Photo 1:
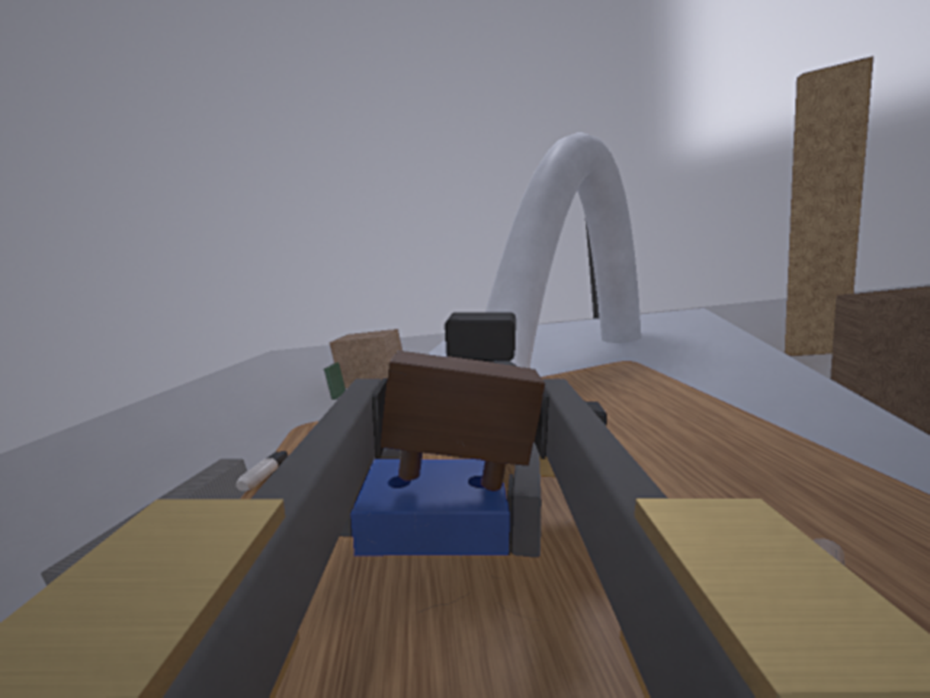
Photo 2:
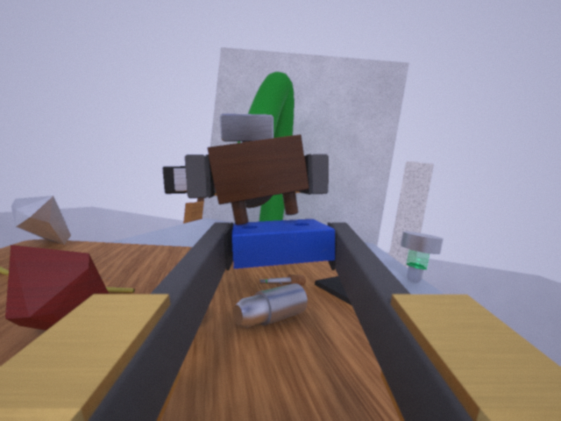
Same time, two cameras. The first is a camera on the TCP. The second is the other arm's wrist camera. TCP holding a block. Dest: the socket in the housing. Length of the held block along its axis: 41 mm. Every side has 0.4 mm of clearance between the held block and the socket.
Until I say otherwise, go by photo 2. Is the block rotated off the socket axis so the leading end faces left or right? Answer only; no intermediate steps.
right
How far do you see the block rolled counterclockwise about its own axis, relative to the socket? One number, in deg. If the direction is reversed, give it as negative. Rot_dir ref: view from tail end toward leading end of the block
0
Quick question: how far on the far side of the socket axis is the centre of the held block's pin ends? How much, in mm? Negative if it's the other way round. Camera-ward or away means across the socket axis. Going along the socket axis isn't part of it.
4.1
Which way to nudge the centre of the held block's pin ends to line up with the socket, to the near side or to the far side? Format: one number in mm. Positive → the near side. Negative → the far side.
4.1
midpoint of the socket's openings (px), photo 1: (439, 481)
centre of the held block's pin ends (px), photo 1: (450, 480)
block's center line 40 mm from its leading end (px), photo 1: (467, 369)
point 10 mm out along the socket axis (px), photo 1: (439, 456)
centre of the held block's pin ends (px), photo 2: (267, 218)
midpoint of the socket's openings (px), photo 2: (276, 225)
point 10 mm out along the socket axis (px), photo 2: (275, 207)
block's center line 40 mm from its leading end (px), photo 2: (254, 145)
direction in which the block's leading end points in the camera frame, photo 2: [0.16, 0.98, 0.15]
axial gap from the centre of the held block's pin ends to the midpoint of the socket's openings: 3.3 mm
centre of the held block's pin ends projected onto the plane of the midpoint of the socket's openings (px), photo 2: (267, 224)
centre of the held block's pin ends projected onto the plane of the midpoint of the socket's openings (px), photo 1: (450, 489)
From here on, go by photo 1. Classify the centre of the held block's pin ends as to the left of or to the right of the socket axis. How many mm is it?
right, 3.8 mm
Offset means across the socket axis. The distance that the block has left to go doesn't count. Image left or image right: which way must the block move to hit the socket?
Image left
